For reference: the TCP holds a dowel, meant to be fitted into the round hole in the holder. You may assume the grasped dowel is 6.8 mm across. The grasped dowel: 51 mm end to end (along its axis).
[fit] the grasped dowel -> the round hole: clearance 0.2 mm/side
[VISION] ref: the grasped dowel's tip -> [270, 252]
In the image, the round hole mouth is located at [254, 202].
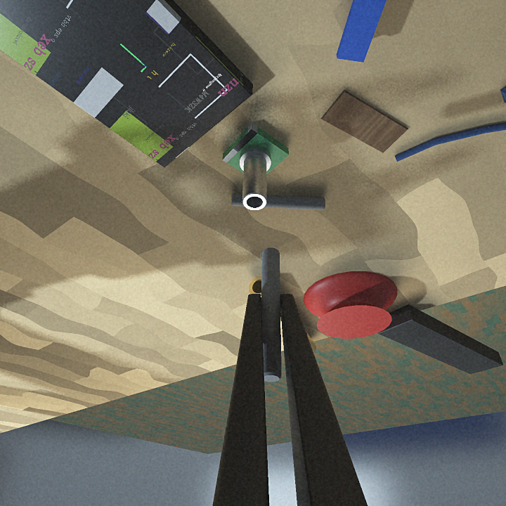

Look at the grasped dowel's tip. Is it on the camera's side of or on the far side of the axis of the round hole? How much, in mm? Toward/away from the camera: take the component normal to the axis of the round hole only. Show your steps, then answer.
Leading end at [270, 252], round hole at [254, 202]
Gap along the axis ≈ 26.7 mm
Pushed straight in, it lands at [269, 202]
Its miss has a component of 0.4 px away from the camera
Scale that way ≈ 1.63 px/mm
Offset = 0.4 / 1.63 = 0.2 mm
Final answer: 0.2 mm to the far side

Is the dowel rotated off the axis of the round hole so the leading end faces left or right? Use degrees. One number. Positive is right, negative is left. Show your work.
Leading end at [270, 252]
50 mm back along its center line: [270, 376]
If it were straight, that would be at [273, 379]
The difference has a component of 2.9 px left
At about 3.23 px/mm, that's 2.9 / 3.23 = 0.9 mm
Its back end leans asin(0.9 / 50) = 1° that way, so its leading end points right
Final answer: +1

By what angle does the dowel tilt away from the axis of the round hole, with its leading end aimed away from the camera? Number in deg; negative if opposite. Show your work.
Leading end at [270, 252]
50 mm back along its center line: [270, 376]
If it were straight, that would be at [273, 379]
The difference has a component of 3.0 px towards the camera
At about 1.1 px/mm, that's 3.0 / 1.1 = 2.7 mm
Its back end leans asin(2.7 / 50) = 3° that way, so its leading end points away from the camera
Final answer: +3

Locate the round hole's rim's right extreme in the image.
[262, 202]

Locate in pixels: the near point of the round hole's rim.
[254, 196]

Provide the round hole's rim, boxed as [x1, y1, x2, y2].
[246, 196, 262, 208]

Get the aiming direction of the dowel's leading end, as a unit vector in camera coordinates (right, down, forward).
[0.03, -0.77, 0.64]

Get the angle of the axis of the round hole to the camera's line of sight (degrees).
46

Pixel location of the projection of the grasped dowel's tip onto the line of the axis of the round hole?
[253, 251]
